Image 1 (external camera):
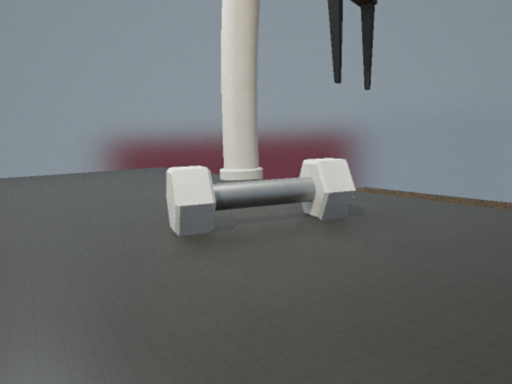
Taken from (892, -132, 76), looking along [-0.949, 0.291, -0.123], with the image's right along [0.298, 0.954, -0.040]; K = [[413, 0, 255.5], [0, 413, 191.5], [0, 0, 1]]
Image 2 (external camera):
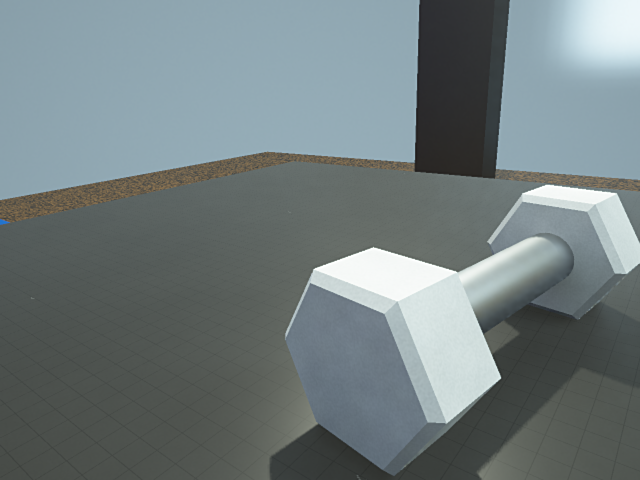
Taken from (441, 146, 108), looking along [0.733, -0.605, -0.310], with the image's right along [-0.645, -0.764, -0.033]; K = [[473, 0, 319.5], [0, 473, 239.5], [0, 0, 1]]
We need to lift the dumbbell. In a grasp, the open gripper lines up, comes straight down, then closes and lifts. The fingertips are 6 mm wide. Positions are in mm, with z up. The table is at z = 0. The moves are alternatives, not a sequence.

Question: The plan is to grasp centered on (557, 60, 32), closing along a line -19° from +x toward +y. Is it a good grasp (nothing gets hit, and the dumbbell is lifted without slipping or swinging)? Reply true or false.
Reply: false

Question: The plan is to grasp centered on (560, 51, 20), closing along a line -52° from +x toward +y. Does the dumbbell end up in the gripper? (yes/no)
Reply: no

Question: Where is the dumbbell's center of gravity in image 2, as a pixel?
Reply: (492, 289)
